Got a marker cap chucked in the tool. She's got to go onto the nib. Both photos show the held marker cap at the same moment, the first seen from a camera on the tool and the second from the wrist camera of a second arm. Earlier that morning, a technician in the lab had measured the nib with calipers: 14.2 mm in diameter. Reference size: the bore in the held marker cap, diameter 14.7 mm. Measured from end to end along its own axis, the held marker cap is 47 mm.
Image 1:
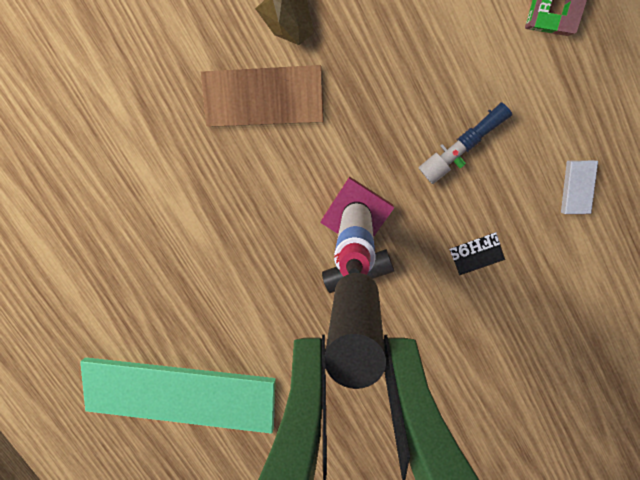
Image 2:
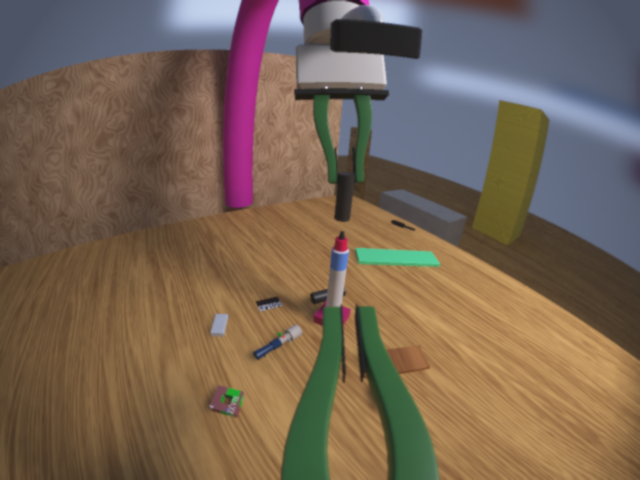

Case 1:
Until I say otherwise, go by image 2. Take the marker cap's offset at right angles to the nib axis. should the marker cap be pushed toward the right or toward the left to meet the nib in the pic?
toward the right

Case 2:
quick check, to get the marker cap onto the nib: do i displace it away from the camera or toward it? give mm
toward the camera, 3 mm

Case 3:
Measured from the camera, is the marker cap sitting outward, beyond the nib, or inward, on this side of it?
Outward

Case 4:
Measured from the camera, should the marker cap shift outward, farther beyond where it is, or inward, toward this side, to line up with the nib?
Inward
